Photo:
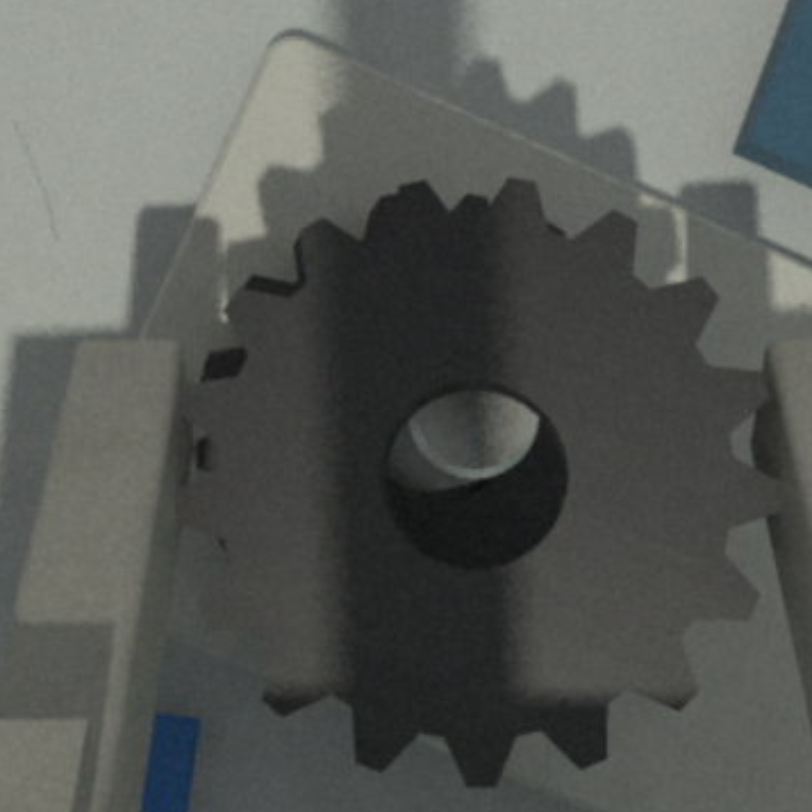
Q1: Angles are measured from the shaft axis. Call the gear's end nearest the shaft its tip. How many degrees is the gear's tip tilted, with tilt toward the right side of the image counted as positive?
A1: 12°
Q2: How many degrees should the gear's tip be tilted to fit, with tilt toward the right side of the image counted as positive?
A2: -12°
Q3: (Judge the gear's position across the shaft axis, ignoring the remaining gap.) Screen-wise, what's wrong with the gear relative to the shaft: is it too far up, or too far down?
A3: It's too far down on the screen.
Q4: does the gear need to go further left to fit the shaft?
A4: no
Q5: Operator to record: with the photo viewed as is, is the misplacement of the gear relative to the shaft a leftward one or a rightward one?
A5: Leftward
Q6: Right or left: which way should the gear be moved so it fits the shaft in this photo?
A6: right
